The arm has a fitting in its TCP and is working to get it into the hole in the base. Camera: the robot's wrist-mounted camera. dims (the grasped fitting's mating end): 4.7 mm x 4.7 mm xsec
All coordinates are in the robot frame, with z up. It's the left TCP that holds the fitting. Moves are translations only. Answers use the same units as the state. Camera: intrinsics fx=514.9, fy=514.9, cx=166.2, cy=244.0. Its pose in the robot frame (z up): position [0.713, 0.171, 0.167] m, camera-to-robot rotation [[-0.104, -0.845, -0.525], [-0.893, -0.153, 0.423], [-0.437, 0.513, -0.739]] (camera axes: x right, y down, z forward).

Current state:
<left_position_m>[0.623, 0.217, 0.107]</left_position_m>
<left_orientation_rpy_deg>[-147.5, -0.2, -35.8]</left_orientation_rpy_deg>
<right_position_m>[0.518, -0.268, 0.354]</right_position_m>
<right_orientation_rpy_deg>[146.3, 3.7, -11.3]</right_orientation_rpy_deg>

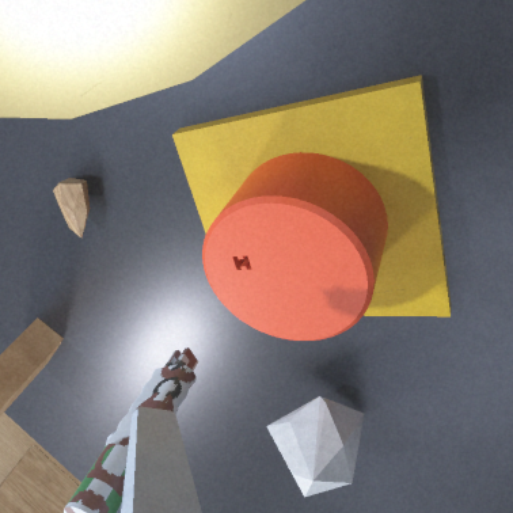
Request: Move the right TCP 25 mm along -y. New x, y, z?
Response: [0.518, -0.293, 0.354]
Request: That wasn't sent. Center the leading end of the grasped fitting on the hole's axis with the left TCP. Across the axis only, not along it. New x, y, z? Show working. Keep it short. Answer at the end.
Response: Now at [0.623, 0.217, 0.107]
Move by [-0.001, 0.001, 0.000]
x: 0.623 - 0.001 = 0.622
y: 0.217 + 0.001 = 0.218
z: 0.107 + 0.000 = 0.107
Answer: [0.622, 0.218, 0.107]
